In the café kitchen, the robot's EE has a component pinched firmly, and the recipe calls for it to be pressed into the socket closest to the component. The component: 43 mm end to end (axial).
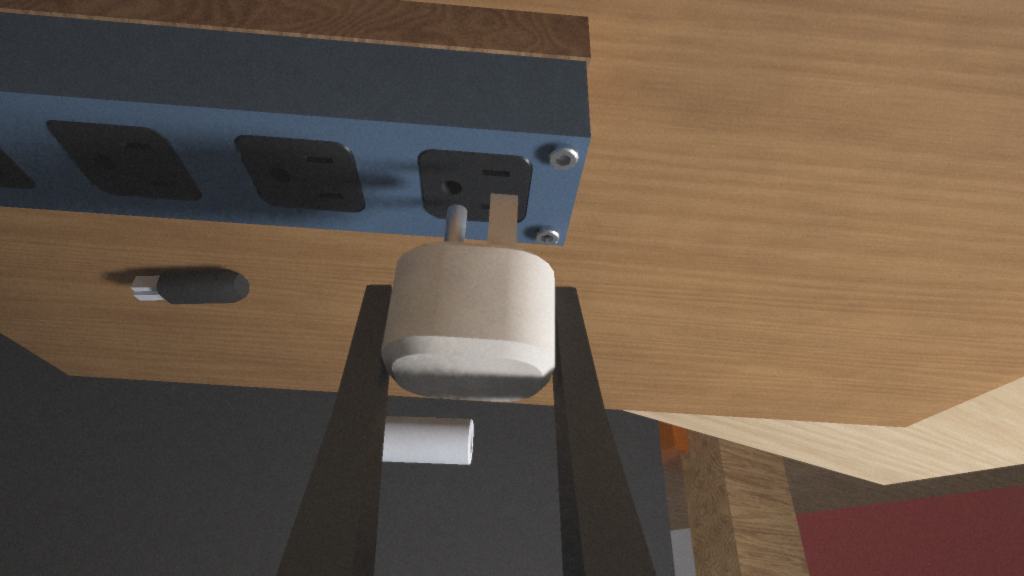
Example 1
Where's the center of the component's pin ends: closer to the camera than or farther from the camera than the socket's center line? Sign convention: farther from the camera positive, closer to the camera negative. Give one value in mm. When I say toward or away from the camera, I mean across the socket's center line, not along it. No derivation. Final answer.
-2.4
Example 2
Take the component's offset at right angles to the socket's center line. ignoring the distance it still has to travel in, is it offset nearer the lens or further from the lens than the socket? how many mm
nearer the lens, 2.4 mm
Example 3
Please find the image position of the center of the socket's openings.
[474, 189]
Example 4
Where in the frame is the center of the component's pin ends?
[481, 211]
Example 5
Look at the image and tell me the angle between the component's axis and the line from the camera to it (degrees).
51 degrees
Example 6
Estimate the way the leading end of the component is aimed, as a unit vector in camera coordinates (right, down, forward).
[0.04, -0.86, 0.51]
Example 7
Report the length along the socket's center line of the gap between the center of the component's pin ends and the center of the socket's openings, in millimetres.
8.8 mm
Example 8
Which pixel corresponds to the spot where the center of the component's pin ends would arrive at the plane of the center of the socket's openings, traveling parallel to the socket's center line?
[484, 183]
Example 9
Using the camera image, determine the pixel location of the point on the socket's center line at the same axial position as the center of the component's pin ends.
[472, 216]
